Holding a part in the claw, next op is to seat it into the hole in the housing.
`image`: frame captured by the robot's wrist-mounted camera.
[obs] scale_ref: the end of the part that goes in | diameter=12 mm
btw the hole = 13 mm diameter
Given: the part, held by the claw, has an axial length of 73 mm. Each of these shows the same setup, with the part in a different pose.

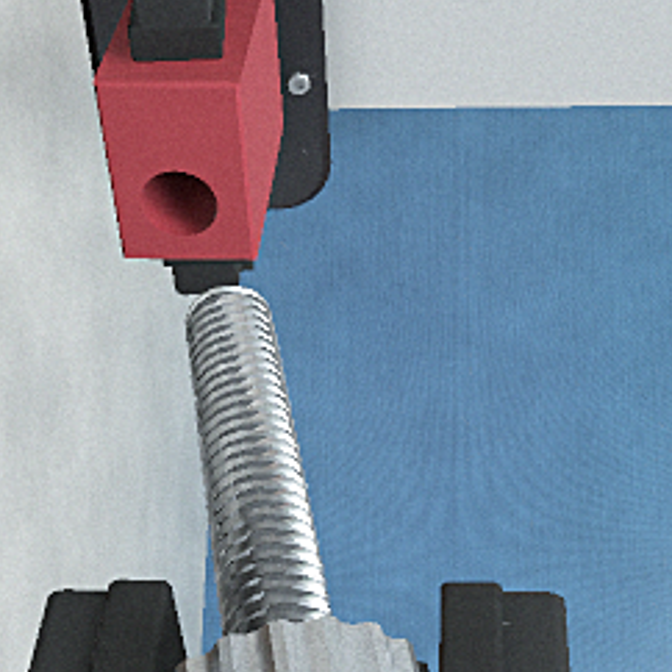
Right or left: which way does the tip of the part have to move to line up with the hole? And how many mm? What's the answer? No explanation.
11 mm left
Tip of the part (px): (228, 317)

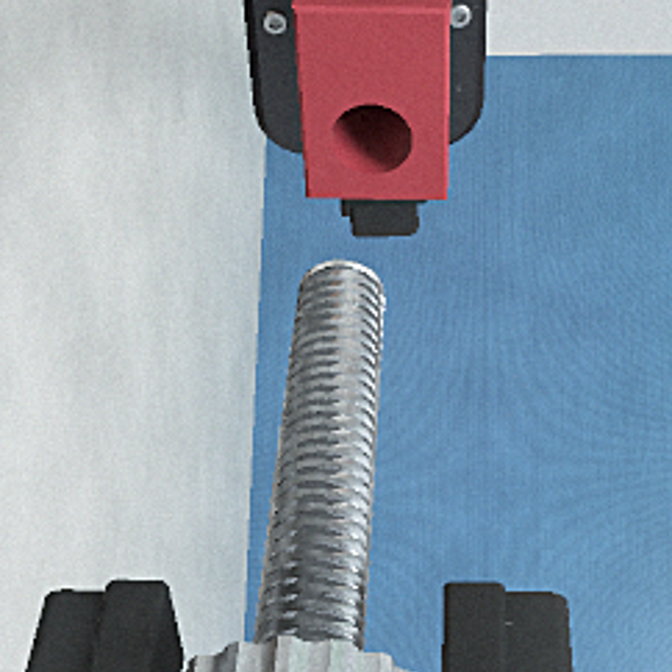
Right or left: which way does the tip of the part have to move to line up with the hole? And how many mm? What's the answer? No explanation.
2 mm right
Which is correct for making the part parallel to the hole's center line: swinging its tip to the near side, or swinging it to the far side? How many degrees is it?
3° to the far side
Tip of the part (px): (341, 290)
